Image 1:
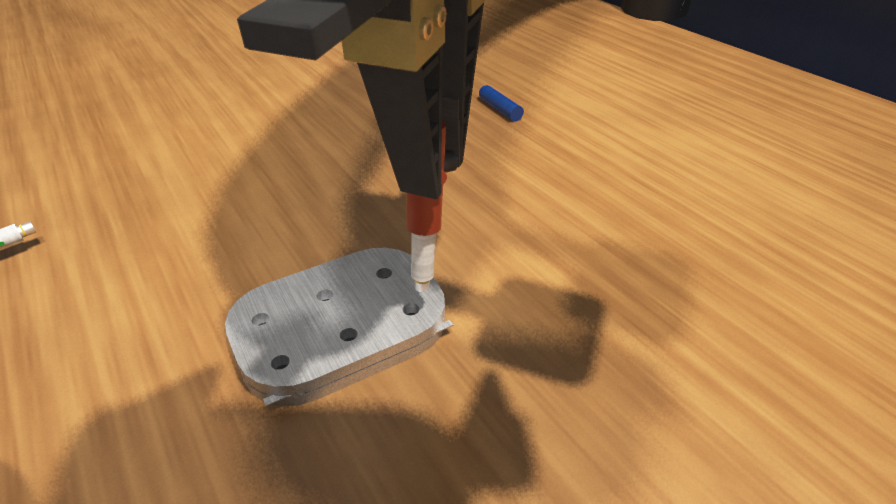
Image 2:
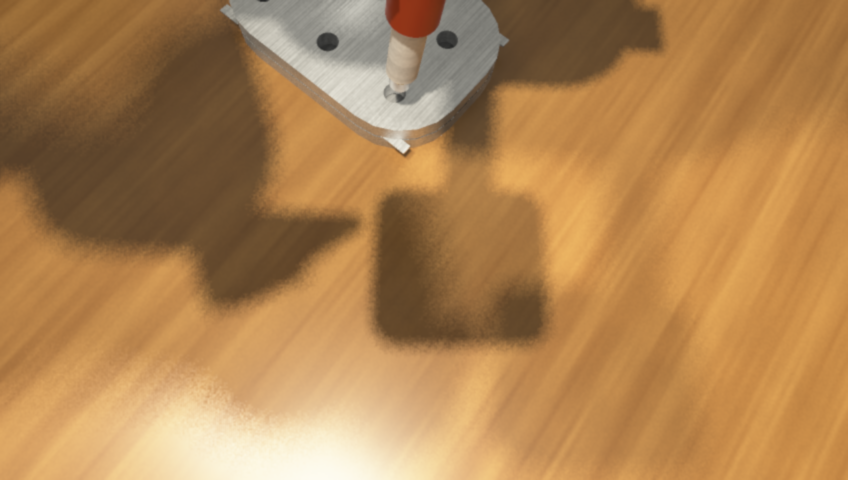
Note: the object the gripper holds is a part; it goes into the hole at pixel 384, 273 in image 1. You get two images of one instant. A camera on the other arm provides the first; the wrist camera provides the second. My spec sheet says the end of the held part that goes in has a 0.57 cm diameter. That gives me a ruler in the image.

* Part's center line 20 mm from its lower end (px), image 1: (423, 242)
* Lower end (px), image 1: (422, 287)
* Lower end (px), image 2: (399, 83)
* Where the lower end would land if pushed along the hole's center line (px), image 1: (422, 309)
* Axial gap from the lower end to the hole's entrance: 12 mm
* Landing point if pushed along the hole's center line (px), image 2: (399, 106)
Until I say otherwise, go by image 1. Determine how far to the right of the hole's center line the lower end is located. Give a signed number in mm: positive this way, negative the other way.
14
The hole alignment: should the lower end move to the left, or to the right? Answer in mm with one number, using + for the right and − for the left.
-14
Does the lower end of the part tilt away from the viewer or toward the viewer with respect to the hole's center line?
Toward
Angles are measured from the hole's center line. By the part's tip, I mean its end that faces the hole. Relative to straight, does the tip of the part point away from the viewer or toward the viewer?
toward
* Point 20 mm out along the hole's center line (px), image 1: (380, 234)
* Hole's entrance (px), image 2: (447, 39)
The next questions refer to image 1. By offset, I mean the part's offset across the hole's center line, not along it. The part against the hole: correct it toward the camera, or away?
away
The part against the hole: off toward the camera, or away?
toward the camera
